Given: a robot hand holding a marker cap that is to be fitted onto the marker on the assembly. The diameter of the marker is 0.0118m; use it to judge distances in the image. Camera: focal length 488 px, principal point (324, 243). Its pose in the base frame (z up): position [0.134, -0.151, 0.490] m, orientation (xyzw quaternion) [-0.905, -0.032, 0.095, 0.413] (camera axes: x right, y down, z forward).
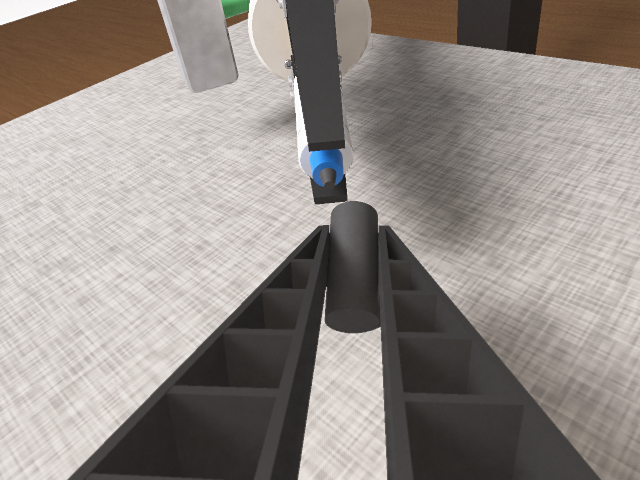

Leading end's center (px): (354, 215)
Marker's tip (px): (329, 185)
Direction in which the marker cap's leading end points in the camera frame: [0.05, -0.81, 0.58]
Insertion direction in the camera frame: [-0.07, -0.71, 0.71]
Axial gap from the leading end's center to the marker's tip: 12 mm
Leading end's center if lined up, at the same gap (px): (332, 208)
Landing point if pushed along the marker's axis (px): (350, 193)
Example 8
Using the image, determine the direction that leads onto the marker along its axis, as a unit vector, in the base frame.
[-0.19, 0.98, 0.09]
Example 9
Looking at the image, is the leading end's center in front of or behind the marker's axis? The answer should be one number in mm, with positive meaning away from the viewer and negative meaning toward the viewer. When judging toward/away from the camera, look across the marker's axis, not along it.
5
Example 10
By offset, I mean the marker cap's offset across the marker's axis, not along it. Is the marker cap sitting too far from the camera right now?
Yes
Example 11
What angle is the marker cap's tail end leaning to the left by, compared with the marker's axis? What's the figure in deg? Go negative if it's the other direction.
8.3
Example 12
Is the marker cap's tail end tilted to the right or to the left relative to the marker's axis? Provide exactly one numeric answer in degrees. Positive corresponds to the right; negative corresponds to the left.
-8.3
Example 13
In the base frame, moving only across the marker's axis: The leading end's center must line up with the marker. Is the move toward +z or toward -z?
+z
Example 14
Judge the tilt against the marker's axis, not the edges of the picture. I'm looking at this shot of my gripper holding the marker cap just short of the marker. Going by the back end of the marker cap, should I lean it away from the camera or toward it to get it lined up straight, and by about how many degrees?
Toward the camera, 8.5°
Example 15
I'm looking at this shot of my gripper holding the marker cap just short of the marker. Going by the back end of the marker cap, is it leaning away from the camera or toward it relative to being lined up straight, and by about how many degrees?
Away from the camera, 8.5°
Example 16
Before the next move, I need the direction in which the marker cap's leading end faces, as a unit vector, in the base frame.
[-0.04, 0.97, 0.23]
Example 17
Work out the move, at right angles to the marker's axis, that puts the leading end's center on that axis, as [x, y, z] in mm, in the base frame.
[-6.3, -1.7, 4.5]
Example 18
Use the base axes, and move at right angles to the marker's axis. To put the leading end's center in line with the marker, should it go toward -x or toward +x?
-x
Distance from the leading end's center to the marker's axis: 8 mm
